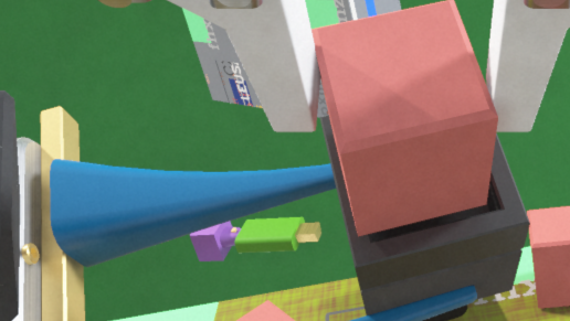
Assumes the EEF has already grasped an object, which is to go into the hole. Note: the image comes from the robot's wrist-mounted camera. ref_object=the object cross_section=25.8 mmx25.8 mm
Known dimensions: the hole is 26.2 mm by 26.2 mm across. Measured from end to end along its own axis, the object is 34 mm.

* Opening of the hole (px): (420, 167)
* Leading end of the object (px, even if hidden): (406, 167)
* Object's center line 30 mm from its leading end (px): (401, 82)
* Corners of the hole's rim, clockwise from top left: (344, 129), (463, 101), (501, 207), (372, 240)
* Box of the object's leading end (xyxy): [339, 108, 478, 232]
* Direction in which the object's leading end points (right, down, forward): [0.00, 0.52, 0.86]
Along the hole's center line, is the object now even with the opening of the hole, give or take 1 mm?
Yes
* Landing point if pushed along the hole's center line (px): (406, 167)
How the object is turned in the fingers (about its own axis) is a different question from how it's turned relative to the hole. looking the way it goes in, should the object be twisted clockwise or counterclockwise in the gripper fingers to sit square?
clockwise
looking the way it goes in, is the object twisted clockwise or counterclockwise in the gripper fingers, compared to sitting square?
counterclockwise
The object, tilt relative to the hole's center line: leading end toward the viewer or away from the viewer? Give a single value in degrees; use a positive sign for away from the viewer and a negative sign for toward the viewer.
0
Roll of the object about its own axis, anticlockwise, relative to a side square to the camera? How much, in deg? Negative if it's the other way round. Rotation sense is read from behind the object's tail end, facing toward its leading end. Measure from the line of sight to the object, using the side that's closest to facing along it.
+11
